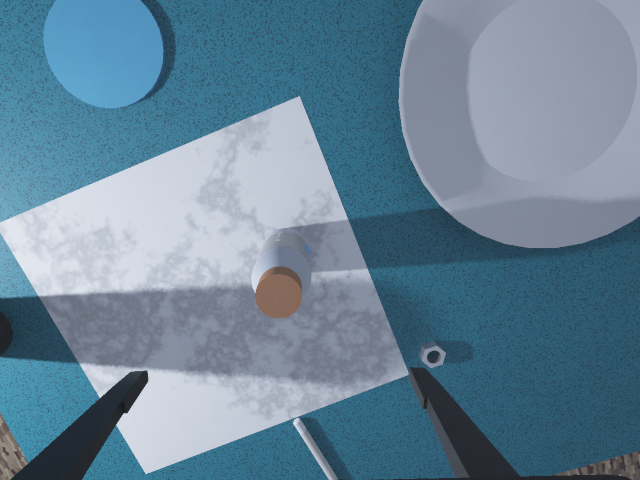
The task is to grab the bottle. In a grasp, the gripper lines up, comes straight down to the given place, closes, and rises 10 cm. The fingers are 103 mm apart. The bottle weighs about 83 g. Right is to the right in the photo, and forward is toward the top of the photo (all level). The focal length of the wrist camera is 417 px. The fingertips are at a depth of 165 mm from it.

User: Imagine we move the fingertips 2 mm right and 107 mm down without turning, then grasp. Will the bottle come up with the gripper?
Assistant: Yes

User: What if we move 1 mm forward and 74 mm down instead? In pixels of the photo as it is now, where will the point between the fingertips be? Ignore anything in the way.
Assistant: (287, 301)

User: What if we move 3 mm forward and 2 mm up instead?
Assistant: (279, 369)

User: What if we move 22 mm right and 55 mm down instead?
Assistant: (328, 316)

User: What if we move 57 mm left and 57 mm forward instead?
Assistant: (118, 235)
